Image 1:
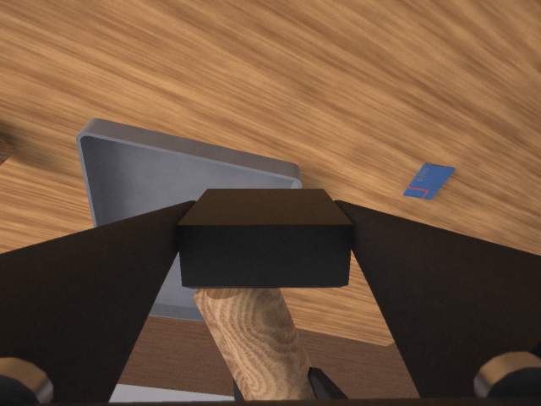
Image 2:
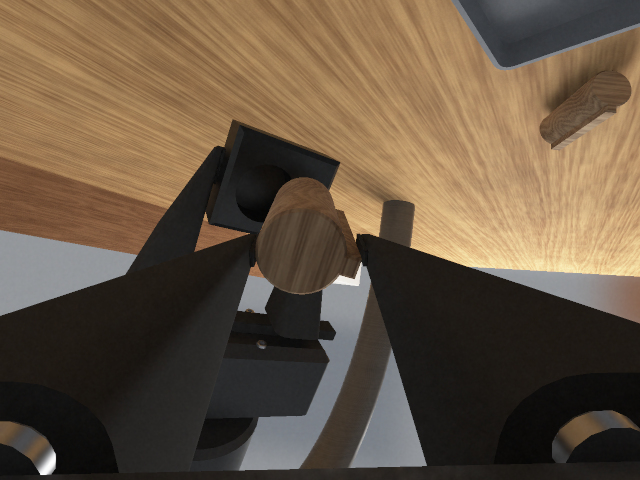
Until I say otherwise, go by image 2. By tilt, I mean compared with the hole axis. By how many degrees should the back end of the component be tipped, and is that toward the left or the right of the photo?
19°, toward the right.

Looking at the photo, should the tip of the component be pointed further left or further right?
It should be pointed further left.

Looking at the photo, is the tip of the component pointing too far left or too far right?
It's pointing too far right.

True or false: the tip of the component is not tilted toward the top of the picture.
True

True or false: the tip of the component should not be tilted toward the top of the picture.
False

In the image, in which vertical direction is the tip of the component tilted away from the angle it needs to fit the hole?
Down

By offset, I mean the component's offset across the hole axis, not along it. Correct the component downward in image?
No

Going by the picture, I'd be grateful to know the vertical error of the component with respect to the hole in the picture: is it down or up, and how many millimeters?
Down, 5 mm

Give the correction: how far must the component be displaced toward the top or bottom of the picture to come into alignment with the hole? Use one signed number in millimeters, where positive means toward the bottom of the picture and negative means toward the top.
-5 mm

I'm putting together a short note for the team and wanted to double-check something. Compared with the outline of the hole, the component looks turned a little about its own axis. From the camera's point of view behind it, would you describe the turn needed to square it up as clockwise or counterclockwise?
Clockwise

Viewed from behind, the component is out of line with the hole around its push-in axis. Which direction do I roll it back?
Clockwise

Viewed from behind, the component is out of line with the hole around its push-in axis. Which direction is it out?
Counterclockwise

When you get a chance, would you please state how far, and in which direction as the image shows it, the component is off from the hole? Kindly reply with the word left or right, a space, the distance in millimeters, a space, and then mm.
right 13 mm

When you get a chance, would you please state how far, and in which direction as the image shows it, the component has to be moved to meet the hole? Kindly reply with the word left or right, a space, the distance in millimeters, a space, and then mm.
left 13 mm

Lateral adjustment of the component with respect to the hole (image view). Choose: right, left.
Left
